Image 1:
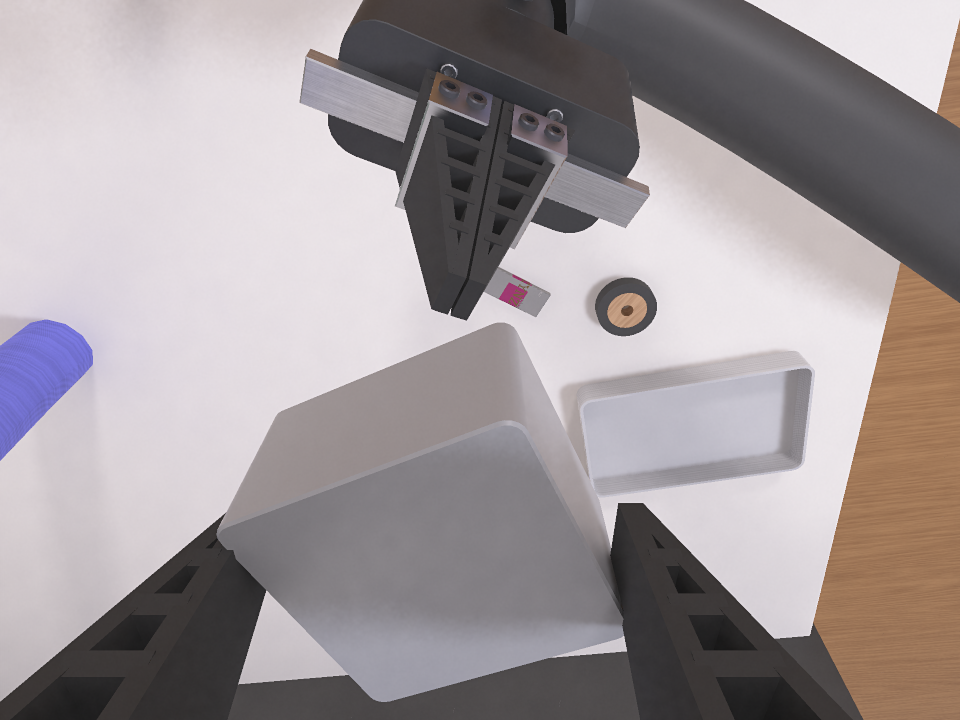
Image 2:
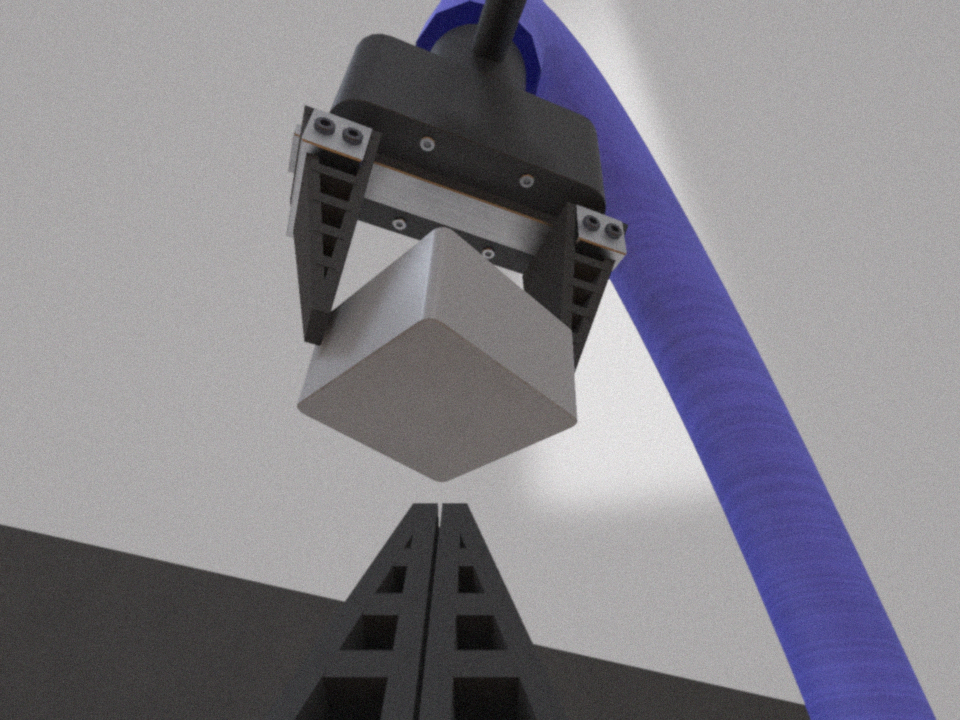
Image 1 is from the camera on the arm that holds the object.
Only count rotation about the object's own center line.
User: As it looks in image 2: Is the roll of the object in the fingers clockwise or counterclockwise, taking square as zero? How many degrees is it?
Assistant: clockwise, 25°

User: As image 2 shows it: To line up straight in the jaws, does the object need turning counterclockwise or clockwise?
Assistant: counterclockwise

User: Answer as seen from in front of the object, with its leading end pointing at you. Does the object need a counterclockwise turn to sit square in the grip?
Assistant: yes
